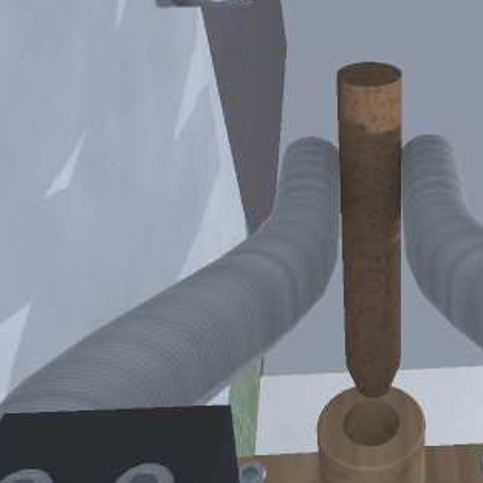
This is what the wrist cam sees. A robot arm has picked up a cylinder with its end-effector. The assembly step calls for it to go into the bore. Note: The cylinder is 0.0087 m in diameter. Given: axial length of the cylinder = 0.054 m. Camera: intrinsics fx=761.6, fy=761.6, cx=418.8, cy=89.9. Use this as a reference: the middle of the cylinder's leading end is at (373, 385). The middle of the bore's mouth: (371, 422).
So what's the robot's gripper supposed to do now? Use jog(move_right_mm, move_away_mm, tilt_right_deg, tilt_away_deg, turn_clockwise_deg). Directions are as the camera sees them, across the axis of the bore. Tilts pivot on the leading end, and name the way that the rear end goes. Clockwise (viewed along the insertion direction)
jog(-0.5, -5.1, 0, 0, 0)
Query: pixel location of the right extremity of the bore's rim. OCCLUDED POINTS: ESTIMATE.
(399, 421)
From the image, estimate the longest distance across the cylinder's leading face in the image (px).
34
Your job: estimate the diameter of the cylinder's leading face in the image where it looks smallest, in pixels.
25
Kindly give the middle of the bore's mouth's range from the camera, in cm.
13.0 cm
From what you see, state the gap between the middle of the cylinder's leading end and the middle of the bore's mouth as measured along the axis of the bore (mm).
3
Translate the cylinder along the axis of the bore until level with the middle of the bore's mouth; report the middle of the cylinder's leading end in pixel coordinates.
(373, 397)
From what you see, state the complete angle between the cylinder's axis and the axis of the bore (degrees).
0
